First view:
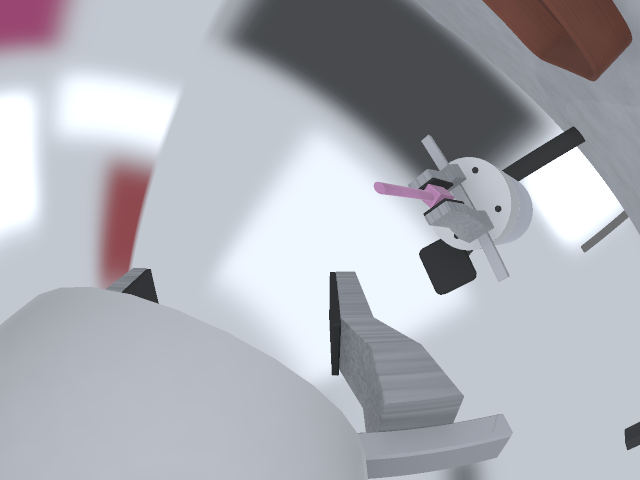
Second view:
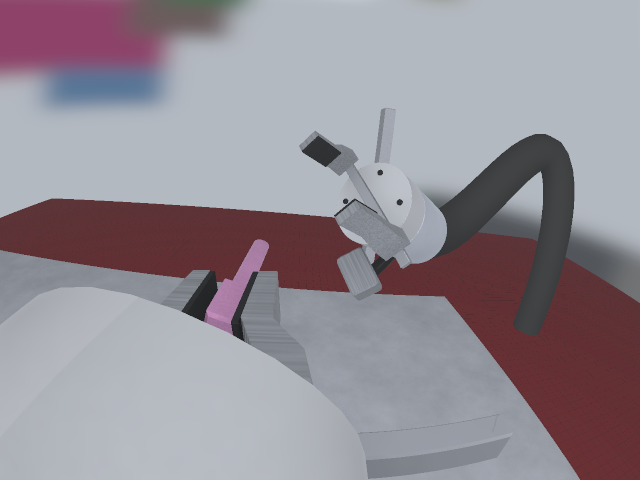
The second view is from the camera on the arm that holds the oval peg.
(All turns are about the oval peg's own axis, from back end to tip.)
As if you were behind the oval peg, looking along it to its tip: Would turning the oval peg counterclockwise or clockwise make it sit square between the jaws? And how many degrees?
Counterclockwise, 20°
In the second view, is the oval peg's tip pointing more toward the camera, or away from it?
Away
